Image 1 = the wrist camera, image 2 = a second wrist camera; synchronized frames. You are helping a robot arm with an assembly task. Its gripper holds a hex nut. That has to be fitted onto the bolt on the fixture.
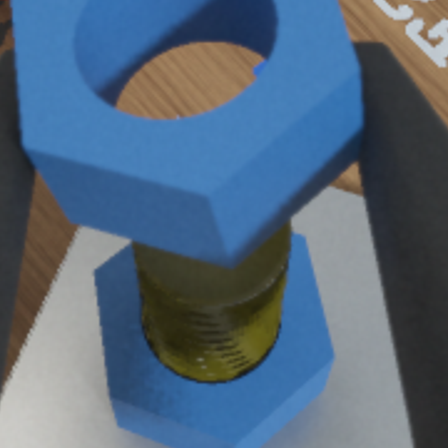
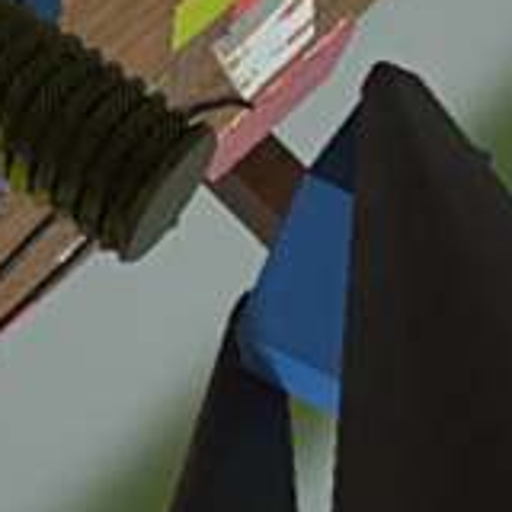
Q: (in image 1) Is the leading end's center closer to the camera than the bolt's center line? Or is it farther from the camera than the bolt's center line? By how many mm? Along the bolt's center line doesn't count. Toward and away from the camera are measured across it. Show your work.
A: Image 1: leading end at [201, 117], bolt at [211, 226]
Image 2: leading end at [299, 234], bolt at [174, 198]
Let g be the gap along the axis, d the offset away from image 1's camera, and s the offset to the right in image 1
s ≈ -1.4 mm
In image 1 it looks 14.4 mm out along the axis: 0.41 g + 0.91 d + 0.01 s = 14.4
In image 2 it looks 18.1 mm out along the axis: 0.98 g + 0.17 d + 0.11 s = 18.1
Solving: g = 17.2 mm, d = 8.1 mm
Answer: 8.1 mm farther

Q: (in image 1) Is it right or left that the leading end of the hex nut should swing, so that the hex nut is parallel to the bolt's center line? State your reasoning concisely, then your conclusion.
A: Leading end at [201, 117]
20 mm back along its center line: [175, 31]
If it were straight, that would be at [200, 31]
The difference has a component of 25.7 px left
At about 8.5 px/mm, that's 25.7 / 8.5 = 3.0 mm
Its back end leans asin(3.0 / 20) = 9° that way, so its leading end points right
Answer: left

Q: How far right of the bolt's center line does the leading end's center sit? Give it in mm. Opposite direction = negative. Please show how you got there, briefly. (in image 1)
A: Leading end at [201, 117], bolt at [211, 226]
Gap along the axis ≈ 17.3 mm
Pushed straight on, it lands at [202, 175]
Its miss has a component of 9.8 px left
Scale that way ≈ 6.86 px/mm
Offset = 9.8 / 6.86 = 1.4 mm
Answer: -1.4
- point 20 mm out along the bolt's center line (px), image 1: [212, 161]
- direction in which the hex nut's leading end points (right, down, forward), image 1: [0.17, 0.56, 0.81]
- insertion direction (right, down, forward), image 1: [0.02, 0.56, 0.83]
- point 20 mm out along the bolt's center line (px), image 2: [292, 276]
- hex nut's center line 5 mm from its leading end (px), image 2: [330, 249]
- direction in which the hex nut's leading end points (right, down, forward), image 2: [-0.89, -0.42, 0.15]
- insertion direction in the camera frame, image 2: [-0.83, -0.55, 0.09]
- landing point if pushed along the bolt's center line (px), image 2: [202, 170]

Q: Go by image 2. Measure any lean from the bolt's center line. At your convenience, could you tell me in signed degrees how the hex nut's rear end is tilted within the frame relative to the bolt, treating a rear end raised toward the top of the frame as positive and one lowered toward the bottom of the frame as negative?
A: +8°

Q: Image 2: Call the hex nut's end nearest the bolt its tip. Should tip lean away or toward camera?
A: toward

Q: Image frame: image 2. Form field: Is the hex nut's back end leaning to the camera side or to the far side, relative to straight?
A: The back end leans 4° to the camera side.
